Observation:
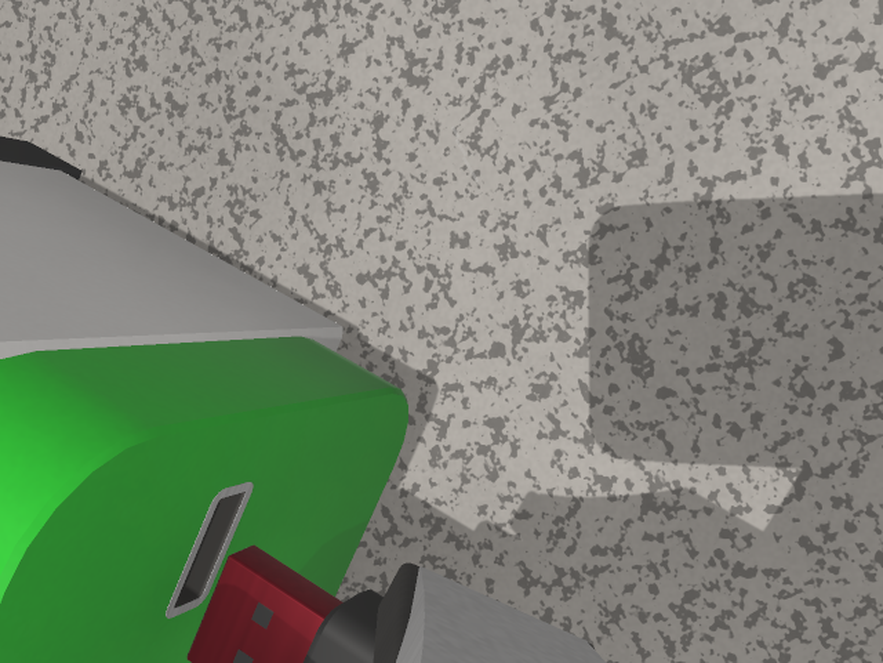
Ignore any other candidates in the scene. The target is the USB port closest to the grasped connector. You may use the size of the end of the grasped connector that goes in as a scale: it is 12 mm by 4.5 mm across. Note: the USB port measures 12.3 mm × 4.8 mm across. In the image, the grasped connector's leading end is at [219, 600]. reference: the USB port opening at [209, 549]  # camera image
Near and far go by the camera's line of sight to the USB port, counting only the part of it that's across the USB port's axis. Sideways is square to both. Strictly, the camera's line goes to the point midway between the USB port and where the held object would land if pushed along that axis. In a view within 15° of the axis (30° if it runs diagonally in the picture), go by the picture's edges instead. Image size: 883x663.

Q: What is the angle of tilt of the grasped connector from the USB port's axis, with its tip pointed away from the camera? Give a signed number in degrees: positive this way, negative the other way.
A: -1
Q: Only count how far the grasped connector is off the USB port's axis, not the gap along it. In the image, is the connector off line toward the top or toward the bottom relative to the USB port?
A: Toward the bottom
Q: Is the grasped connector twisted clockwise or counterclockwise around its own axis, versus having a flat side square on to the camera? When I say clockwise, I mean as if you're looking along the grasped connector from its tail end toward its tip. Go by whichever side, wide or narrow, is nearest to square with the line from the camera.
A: Counterclockwise
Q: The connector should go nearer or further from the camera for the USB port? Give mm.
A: Nearer, 2.3 mm.
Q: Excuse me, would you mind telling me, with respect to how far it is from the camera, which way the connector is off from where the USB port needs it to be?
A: Too far from the camera
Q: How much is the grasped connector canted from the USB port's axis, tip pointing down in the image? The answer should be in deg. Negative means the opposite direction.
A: 0
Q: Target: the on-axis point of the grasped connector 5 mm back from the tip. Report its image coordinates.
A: [259, 627]
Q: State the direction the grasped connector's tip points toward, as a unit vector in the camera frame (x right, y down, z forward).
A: [-0.84, -0.45, 0.31]
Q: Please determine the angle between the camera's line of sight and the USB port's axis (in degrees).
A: 66
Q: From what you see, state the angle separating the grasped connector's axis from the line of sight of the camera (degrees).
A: 69
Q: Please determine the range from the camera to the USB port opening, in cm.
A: 11.1 cm
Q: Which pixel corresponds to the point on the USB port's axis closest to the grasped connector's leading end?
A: [233, 564]
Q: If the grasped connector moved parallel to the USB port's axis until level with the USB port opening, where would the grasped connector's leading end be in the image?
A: [196, 585]
